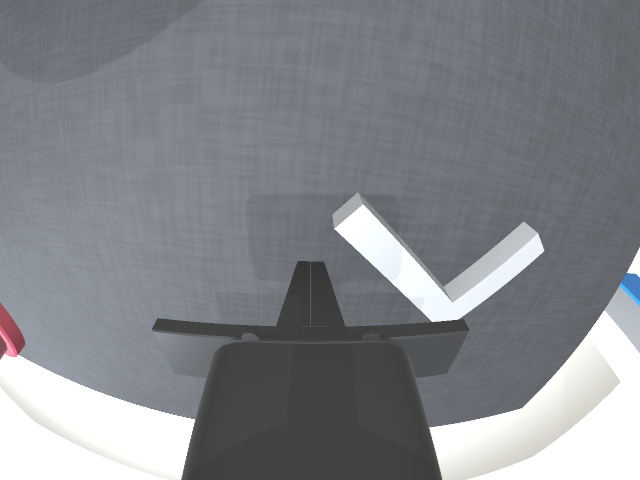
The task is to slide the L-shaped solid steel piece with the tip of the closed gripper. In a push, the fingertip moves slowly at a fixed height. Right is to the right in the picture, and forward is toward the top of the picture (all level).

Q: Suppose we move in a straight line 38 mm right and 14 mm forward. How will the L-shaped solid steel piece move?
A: It slides, and turns clockwise by about 20° (seen from above).
